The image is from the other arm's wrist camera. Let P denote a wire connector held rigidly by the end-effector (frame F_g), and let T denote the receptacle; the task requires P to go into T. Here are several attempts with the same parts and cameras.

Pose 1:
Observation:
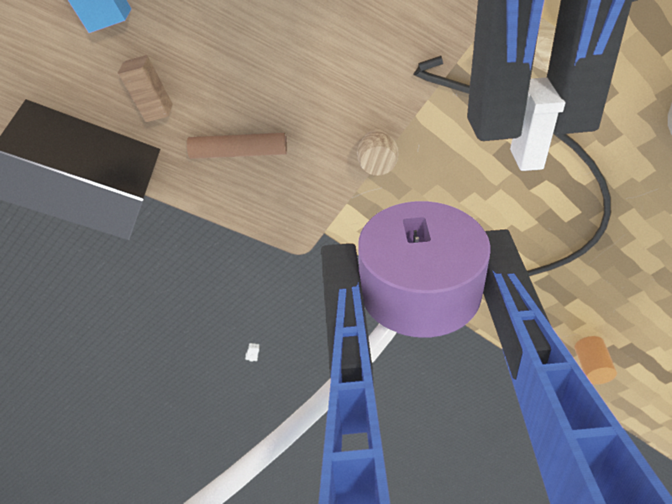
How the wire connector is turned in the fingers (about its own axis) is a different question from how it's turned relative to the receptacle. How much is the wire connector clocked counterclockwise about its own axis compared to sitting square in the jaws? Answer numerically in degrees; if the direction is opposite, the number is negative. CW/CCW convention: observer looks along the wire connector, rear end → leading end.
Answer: 0
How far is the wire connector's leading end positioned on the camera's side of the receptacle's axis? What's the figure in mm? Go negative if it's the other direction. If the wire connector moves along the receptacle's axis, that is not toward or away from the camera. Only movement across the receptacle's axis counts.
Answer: -7
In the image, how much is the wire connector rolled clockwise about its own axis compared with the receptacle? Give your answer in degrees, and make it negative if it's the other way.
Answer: 0
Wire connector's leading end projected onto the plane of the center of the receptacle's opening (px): (513, 222)

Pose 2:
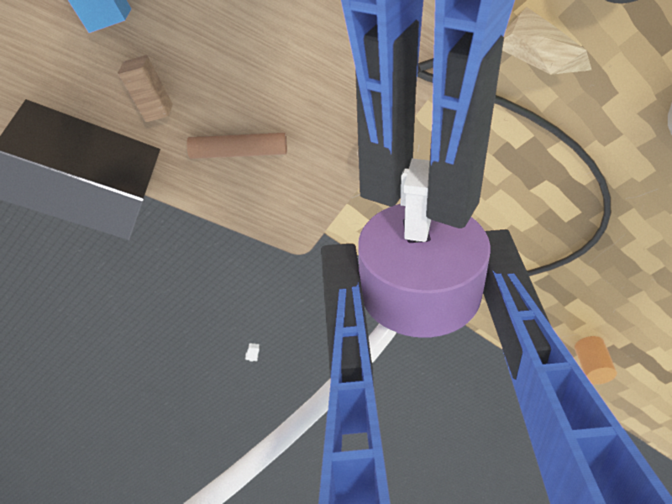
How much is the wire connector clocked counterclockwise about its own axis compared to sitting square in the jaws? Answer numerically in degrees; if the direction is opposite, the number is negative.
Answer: 15
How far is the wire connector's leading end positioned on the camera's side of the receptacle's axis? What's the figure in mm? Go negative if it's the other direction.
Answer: 1
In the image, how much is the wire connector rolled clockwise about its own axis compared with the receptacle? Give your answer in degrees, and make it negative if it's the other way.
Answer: 19
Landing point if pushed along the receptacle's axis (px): (417, 234)

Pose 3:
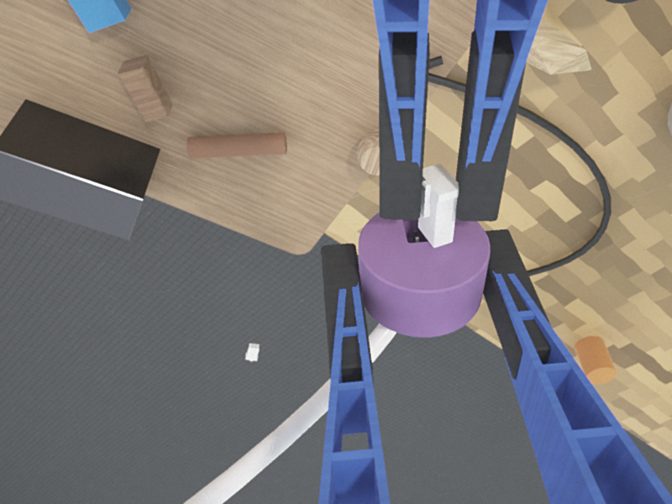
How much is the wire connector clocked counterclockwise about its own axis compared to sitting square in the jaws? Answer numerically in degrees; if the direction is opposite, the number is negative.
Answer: 27
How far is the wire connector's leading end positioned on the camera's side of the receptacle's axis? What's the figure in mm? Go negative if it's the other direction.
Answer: 1
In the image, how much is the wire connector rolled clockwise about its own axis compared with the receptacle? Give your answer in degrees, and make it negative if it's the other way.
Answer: -18
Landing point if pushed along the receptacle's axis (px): (435, 235)

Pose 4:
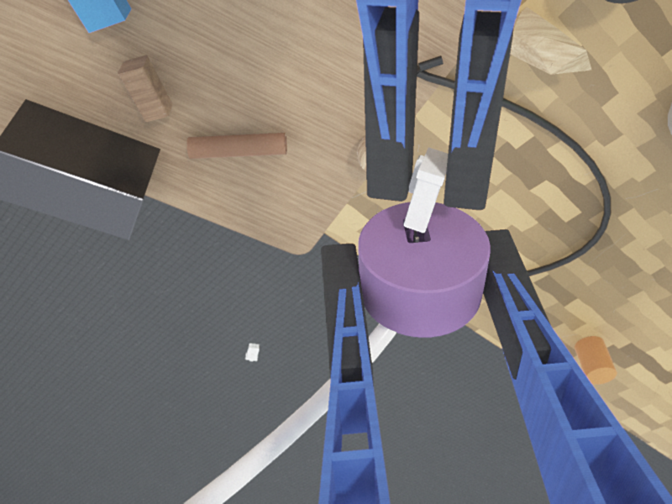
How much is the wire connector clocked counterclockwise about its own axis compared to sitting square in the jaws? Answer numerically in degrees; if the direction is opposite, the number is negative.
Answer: -5
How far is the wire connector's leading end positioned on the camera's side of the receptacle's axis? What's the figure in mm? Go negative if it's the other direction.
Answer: 0
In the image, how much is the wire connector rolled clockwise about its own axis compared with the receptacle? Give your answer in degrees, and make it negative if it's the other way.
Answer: 23
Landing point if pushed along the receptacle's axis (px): (417, 230)

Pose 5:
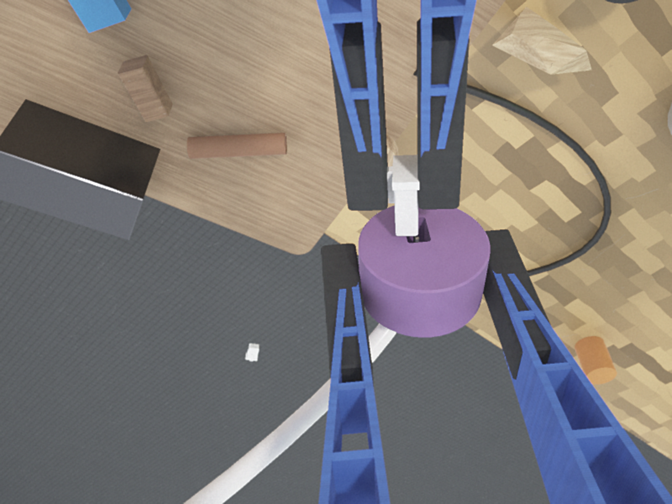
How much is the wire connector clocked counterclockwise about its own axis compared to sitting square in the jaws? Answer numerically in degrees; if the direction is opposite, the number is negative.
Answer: 0
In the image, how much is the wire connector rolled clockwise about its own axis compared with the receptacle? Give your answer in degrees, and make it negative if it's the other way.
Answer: 9
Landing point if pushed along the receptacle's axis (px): (406, 230)

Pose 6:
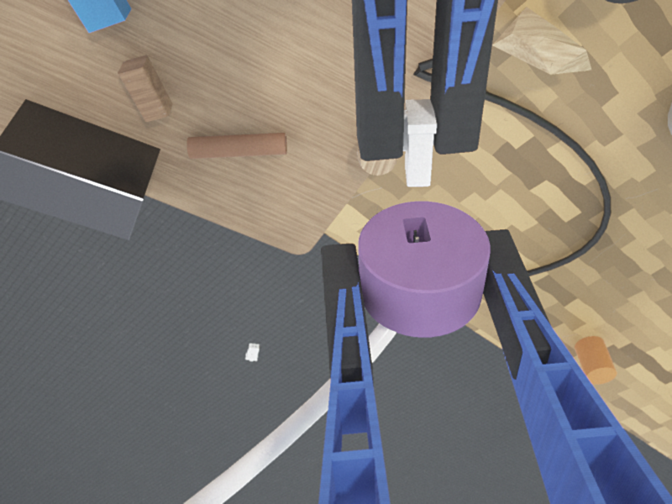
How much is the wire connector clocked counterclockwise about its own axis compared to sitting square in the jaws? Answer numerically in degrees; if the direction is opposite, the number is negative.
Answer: -5
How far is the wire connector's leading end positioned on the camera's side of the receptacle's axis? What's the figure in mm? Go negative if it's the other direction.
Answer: -3
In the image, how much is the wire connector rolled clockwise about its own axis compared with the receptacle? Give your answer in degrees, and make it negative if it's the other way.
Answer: 5
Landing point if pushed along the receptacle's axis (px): (414, 221)
